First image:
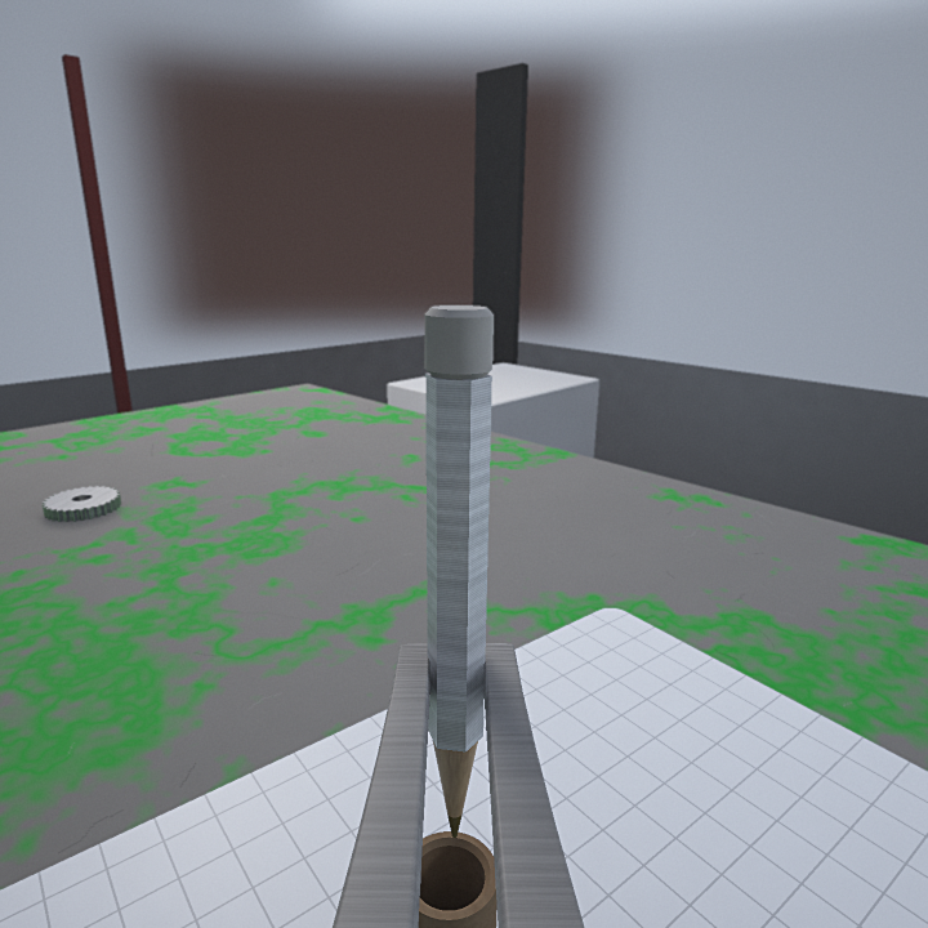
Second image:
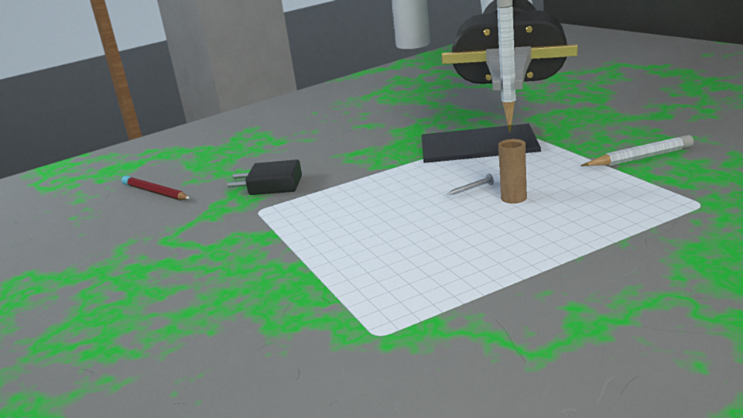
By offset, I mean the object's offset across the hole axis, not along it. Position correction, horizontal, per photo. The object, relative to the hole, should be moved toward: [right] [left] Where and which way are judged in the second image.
Right
